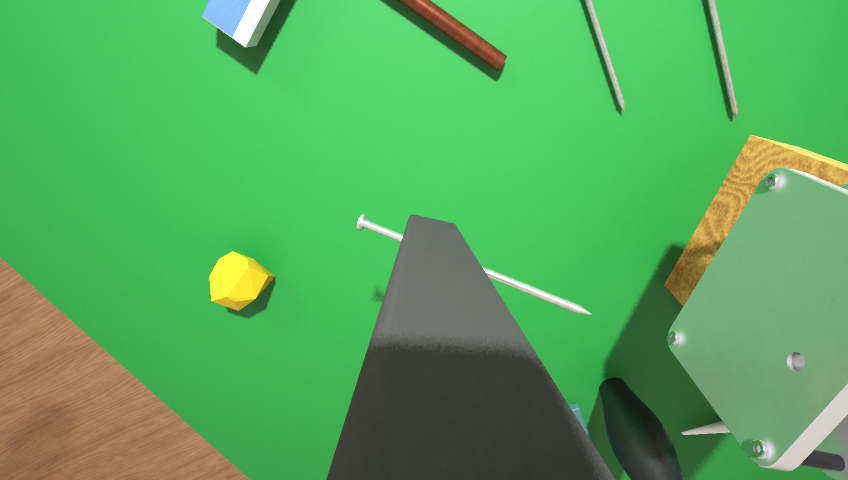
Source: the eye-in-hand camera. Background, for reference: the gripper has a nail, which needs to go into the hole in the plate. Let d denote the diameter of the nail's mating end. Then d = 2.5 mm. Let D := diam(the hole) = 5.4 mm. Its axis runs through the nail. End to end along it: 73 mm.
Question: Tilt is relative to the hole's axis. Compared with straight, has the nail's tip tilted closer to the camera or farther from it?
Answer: Closer to the camera.
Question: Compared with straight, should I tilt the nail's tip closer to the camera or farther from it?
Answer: Farther from the camera.
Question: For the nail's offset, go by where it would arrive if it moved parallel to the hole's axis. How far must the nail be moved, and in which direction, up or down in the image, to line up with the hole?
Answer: 1.7 mm down
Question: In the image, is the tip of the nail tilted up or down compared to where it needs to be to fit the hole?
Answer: down
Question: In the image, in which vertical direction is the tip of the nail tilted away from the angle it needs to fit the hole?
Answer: Down
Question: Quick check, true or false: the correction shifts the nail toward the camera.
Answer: True
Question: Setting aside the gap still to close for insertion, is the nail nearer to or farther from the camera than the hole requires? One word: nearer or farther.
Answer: farther
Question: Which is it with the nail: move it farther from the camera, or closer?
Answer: Move it closer to the camera, 3.1 mm.
